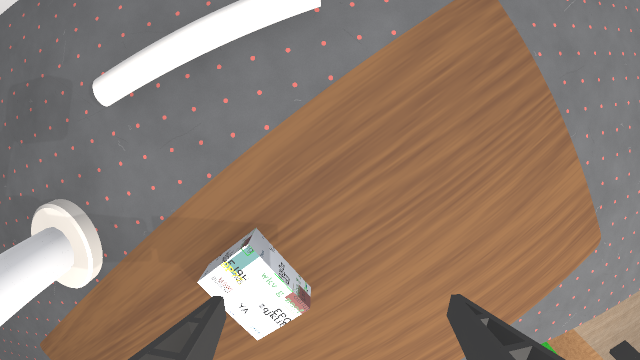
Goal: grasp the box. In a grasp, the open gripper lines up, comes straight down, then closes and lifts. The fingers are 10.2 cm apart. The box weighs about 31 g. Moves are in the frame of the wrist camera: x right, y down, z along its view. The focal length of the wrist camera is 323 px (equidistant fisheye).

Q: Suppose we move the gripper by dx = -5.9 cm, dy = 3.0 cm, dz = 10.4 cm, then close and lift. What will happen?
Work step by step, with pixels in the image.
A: Open fingertips: (194, 288) and (320, 294)
Their height above the table: 2.4 cm
Way in: clear.
The fingers overlap it by 0.8 cm from their tips.
Width at the pads: 7.5 cm
Once gripped, the pads press on it about 25° from head-on.
Weight: about 31 g
Center of mass: (256, 286), 0.2 cm horizontally from the middle of where it's gripped
The pads can hold that.
Answer: It's held firmly, and lifts cleanly.
